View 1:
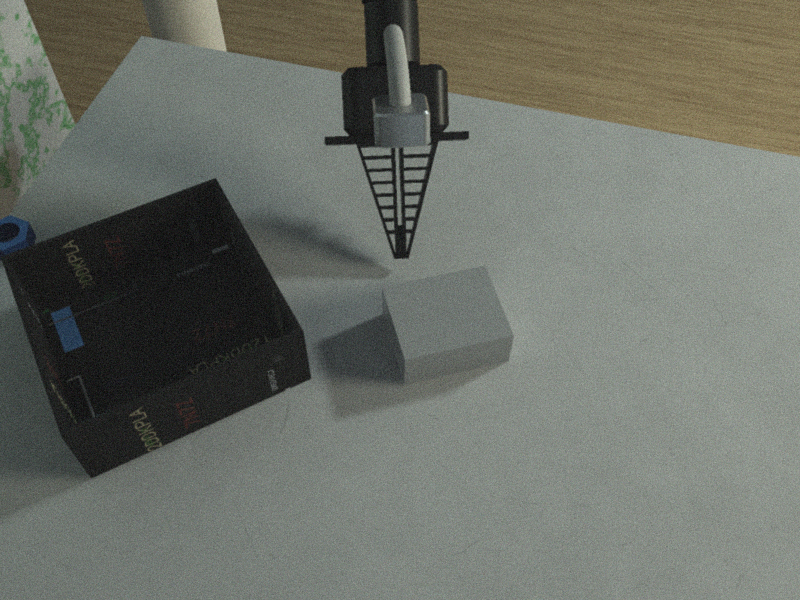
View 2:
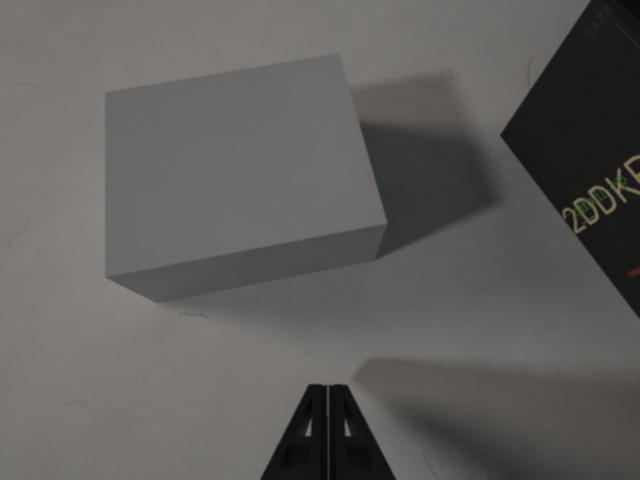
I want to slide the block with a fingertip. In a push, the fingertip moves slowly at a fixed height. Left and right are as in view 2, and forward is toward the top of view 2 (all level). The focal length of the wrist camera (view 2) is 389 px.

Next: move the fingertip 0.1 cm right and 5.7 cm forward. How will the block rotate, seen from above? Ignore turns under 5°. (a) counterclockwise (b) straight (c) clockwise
a
